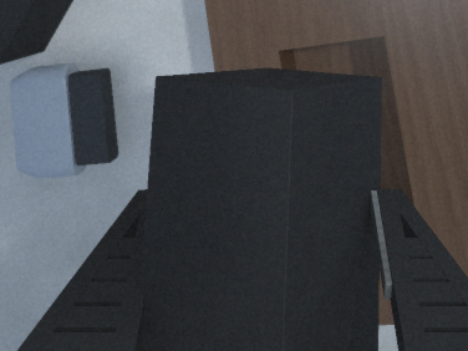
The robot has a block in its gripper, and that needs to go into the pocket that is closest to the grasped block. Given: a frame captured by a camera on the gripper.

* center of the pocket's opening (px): [348, 150]
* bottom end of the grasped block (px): [318, 204]
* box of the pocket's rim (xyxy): [278, 36, 423, 267]
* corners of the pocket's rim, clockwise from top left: [278, 50], [384, 36], [423, 257], [312, 267]
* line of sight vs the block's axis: 27.3°
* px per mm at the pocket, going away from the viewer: 4.0
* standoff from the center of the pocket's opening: 33.1 mm
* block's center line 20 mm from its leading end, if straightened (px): [304, 244]
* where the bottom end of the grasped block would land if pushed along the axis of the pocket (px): [335, 156]
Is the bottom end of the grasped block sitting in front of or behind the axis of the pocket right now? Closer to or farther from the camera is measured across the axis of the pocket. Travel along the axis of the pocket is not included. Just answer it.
behind
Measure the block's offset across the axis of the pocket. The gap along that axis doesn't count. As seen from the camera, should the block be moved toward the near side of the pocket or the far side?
near
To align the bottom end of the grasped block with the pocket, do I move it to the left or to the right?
right
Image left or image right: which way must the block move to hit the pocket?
Image right
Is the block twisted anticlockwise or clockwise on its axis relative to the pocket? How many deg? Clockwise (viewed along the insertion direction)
9.6° clockwise
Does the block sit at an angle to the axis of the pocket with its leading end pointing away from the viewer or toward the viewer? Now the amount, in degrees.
0.7° away
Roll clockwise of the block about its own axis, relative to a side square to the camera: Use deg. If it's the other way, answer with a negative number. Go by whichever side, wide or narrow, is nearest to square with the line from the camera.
+29.7
